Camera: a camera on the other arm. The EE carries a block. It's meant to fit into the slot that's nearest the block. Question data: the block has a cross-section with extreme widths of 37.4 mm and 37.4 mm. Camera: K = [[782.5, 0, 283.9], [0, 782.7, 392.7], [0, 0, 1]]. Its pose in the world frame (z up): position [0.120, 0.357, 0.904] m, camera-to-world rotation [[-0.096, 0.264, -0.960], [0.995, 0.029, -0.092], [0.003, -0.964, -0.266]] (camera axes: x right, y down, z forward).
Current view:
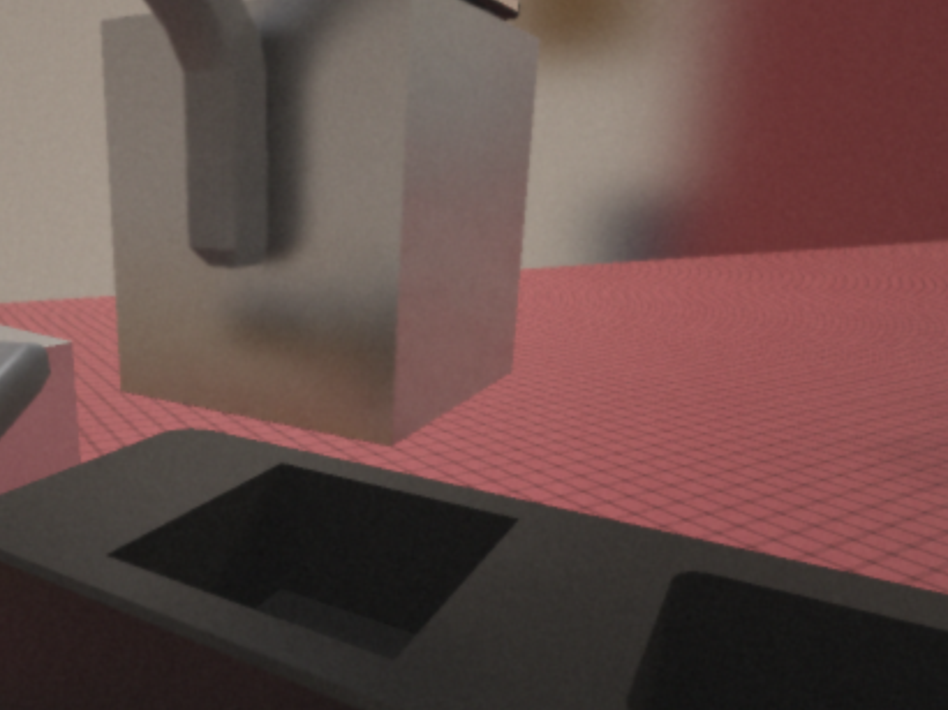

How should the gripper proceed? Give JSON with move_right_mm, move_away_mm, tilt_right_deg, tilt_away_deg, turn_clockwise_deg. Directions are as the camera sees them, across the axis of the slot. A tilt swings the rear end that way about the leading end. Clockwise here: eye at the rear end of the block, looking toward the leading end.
{"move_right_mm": 0.0, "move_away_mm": 0.0, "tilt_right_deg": 0, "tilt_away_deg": 0, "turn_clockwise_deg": 0}

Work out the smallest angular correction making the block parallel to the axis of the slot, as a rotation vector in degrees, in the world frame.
[0, 0, 0]

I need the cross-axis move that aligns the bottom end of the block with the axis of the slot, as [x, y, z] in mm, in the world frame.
[0.0, 0.0, 0.0]

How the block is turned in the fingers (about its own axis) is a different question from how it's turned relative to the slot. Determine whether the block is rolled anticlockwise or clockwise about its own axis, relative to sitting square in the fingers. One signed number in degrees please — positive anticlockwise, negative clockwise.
0

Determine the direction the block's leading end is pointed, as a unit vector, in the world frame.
[0.00, 0.00, -1.00]

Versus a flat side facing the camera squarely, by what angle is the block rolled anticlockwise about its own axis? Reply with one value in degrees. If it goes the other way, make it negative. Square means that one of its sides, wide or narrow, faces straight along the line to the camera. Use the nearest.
-30

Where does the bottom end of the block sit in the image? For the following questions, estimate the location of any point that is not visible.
(325, 381)

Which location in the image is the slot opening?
(323, 536)

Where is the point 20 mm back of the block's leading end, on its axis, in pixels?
(328, 226)

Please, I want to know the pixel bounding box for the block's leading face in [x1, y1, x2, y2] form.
[120, 341, 511, 447]

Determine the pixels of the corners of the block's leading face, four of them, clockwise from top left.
(120, 391), (285, 341), (511, 372), (391, 447)

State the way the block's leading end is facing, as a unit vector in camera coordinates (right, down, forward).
[0.00, 0.96, 0.27]

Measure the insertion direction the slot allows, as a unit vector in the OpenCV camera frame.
[0.00, 0.96, 0.27]

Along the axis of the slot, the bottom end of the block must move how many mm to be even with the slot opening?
22.1 mm

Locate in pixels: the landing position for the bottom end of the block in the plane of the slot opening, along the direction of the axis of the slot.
(323, 536)
